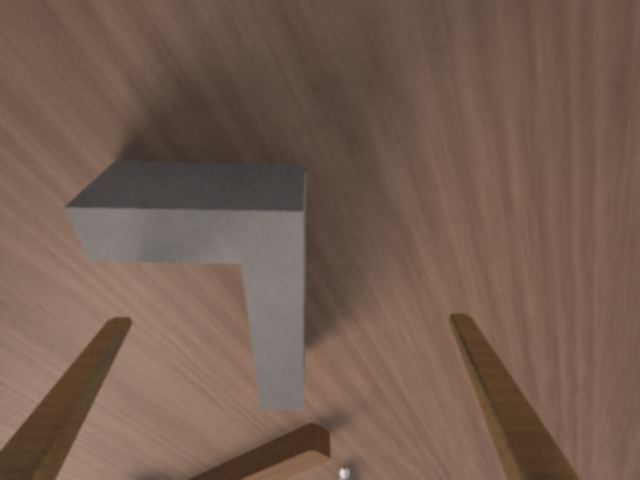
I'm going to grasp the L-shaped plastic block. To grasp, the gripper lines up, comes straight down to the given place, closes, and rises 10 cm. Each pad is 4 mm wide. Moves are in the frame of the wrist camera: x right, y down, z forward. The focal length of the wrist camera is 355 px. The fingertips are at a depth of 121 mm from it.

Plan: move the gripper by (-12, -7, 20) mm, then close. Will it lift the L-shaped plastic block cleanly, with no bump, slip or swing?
Yes.

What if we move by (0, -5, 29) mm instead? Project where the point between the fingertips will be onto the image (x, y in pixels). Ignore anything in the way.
(296, 290)

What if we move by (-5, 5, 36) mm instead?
(286, 311)
